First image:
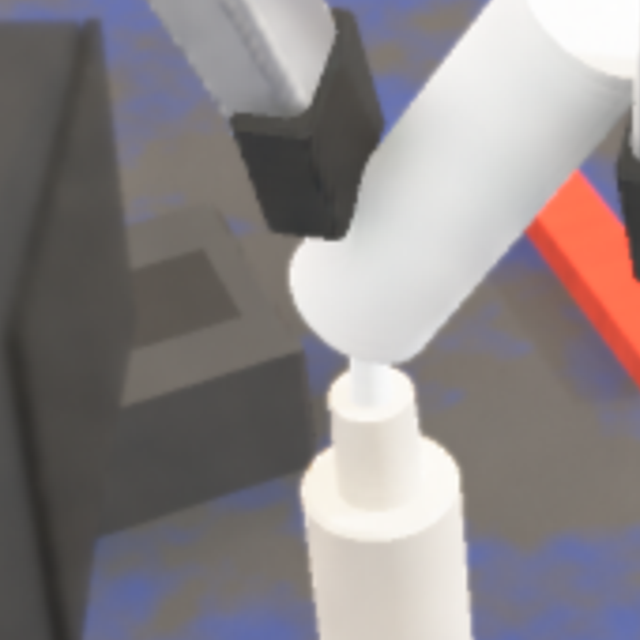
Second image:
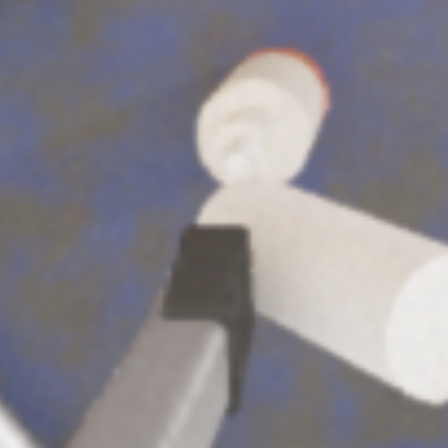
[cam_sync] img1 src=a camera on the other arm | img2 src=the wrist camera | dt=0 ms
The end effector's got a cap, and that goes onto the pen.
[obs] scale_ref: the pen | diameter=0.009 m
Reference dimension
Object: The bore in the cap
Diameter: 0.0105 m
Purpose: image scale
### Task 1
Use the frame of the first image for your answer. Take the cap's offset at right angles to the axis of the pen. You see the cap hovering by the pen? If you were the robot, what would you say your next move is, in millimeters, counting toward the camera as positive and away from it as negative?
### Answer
-7.2 mm

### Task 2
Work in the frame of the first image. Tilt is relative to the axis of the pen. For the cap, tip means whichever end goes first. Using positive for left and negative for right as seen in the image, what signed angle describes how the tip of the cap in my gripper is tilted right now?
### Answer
31°

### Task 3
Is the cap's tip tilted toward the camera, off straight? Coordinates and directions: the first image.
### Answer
No.
